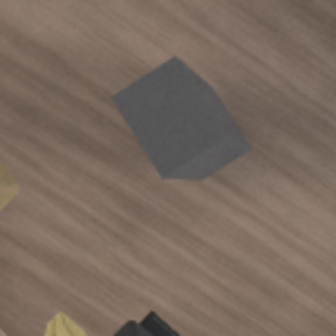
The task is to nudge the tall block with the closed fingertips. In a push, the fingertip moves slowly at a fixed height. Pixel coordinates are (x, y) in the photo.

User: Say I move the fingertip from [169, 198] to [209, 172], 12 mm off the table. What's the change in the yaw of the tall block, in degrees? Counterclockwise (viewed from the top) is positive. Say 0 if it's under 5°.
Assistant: 25
